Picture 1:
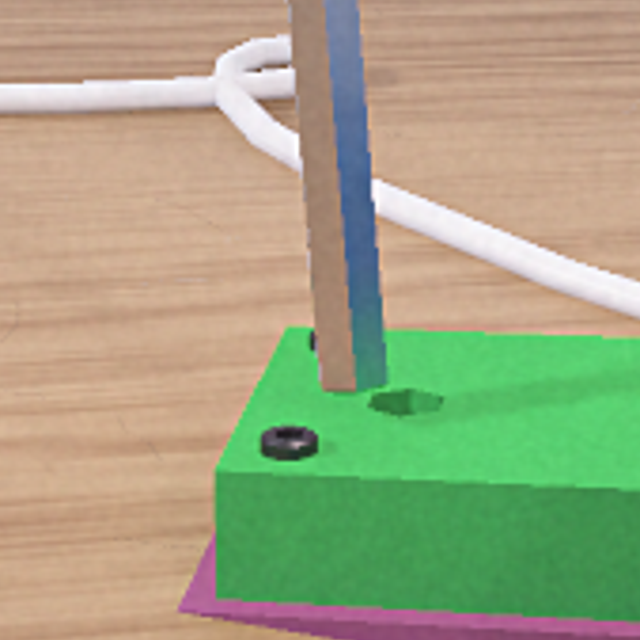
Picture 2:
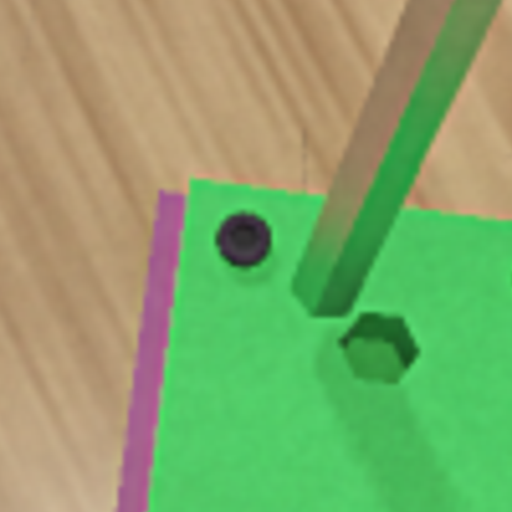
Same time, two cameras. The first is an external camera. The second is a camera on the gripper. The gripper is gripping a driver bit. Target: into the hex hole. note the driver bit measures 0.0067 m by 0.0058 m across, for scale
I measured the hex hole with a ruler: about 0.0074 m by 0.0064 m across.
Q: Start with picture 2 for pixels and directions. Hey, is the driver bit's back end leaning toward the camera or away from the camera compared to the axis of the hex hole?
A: away

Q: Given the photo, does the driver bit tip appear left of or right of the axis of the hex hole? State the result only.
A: left

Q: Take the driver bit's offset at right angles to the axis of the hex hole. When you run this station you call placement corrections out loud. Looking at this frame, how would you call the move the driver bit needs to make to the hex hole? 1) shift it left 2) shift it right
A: 2

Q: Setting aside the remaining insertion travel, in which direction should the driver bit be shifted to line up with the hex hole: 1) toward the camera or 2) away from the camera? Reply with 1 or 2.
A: 1

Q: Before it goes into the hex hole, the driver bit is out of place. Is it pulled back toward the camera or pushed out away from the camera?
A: Pushed out

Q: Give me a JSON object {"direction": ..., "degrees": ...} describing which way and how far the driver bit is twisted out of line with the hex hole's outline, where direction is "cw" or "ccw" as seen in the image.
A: {"direction": "ccw", "degrees": 12}

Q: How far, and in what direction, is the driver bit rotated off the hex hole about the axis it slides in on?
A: 12 degrees counterclockwise

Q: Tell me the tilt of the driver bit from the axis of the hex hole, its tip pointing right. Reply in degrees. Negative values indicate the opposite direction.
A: -3

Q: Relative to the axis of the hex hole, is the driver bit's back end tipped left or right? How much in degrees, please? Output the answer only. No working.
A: 3° right
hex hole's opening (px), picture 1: [405, 402]
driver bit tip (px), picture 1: [353, 385]
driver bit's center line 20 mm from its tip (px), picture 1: [335, 158]
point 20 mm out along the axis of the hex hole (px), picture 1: [405, 182]
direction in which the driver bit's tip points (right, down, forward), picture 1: [0.12, 0.96, 0.27]
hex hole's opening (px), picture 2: [379, 347]
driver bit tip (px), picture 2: [325, 288]
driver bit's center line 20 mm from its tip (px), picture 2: [368, 190]
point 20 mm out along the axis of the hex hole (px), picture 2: [410, 274]
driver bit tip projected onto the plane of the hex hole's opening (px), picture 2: [321, 300]
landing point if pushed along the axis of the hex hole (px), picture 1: [354, 422]
